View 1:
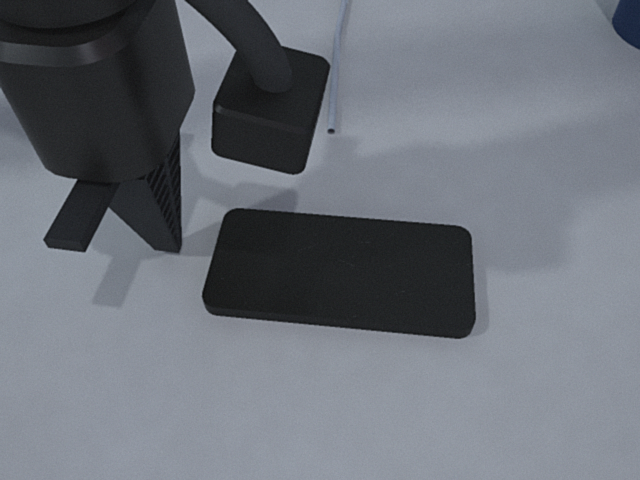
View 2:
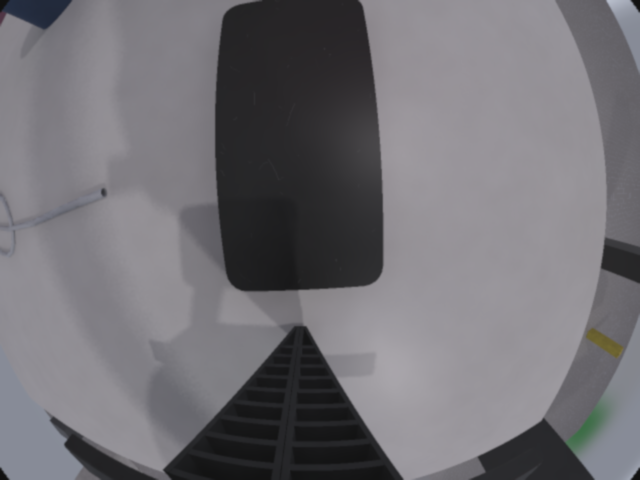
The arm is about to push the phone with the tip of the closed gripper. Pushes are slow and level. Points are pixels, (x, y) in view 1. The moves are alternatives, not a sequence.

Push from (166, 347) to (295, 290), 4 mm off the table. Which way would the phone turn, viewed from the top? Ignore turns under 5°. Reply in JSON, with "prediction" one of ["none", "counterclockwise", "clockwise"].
{"prediction": "clockwise"}

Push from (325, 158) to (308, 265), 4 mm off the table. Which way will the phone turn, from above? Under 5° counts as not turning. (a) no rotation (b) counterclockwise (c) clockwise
b

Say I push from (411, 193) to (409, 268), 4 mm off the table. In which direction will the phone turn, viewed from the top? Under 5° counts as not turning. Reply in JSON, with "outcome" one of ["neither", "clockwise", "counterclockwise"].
{"outcome": "clockwise"}

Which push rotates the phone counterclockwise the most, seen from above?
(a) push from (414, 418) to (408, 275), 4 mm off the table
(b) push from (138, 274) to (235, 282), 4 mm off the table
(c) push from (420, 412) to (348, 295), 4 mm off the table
(a)

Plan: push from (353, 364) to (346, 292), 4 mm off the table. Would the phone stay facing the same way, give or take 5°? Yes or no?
Yes

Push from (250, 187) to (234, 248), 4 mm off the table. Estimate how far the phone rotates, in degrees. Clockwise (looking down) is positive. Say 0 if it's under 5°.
-17

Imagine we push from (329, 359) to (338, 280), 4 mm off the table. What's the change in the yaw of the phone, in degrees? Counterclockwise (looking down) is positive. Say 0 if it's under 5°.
0

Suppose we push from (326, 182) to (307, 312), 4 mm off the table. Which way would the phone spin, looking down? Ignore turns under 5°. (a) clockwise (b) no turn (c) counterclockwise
c

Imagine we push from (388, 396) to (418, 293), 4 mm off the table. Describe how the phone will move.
It slides, and turns counterclockwise by about 15° (seen from above).

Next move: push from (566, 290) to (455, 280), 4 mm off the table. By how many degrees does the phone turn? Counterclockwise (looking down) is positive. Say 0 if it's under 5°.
0
